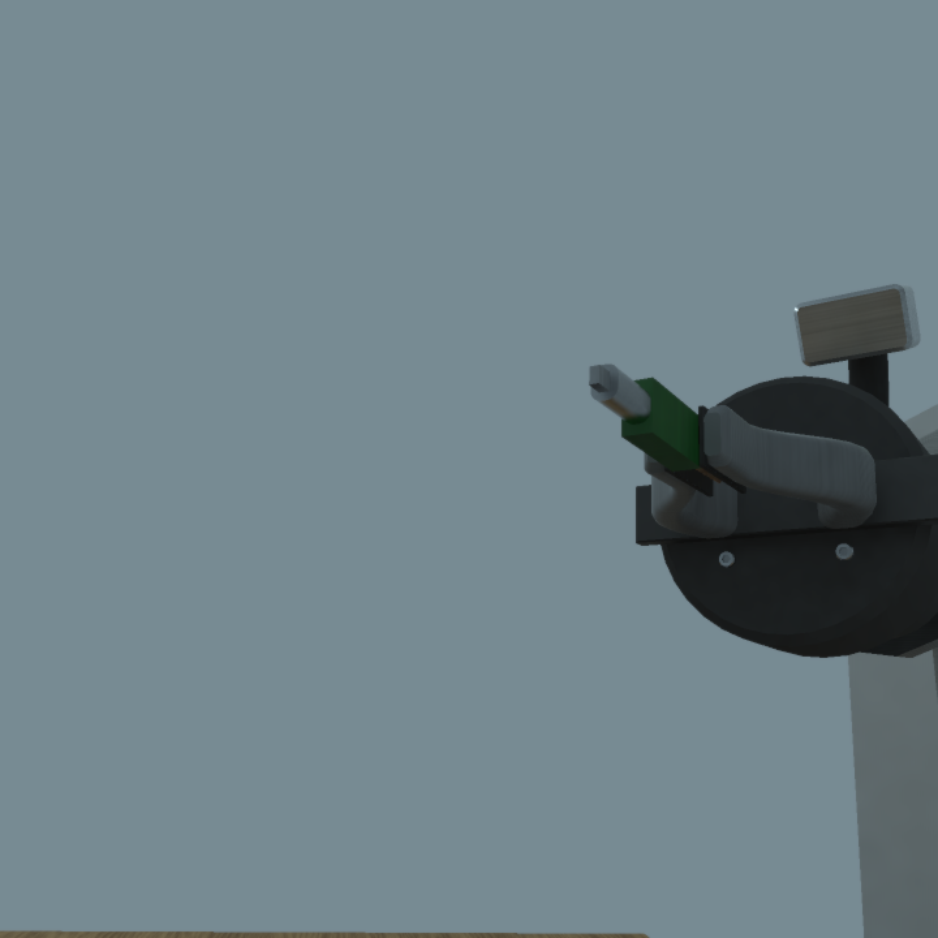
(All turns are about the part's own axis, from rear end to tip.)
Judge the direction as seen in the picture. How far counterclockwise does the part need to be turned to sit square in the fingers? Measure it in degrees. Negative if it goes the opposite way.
0
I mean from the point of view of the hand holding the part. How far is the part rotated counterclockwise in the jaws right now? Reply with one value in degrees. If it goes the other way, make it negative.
0
